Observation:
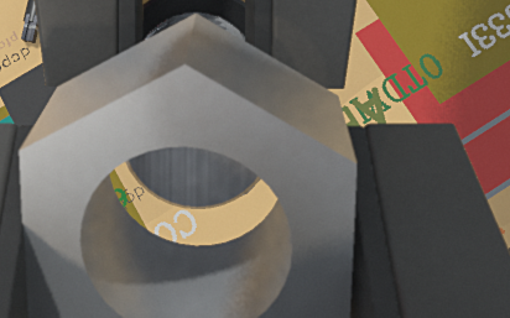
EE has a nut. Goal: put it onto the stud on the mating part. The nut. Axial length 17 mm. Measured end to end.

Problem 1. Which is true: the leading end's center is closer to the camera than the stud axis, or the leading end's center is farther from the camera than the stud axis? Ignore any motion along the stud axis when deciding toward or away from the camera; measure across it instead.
farther

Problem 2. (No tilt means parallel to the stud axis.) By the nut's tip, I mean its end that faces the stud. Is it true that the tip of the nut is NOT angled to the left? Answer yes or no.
yes

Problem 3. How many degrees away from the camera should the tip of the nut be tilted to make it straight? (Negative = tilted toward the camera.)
6°

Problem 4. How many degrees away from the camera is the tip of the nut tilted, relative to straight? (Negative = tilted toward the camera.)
-6°
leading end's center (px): [195, 165]
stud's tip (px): [197, 135]
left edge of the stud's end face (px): [123, 136]
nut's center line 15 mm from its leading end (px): [186, 234]
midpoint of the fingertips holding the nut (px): [190, 168]
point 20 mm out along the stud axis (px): [199, 201]
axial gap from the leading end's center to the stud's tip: 4.9 mm
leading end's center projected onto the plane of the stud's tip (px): [195, 150]
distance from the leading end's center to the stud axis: 2.0 mm
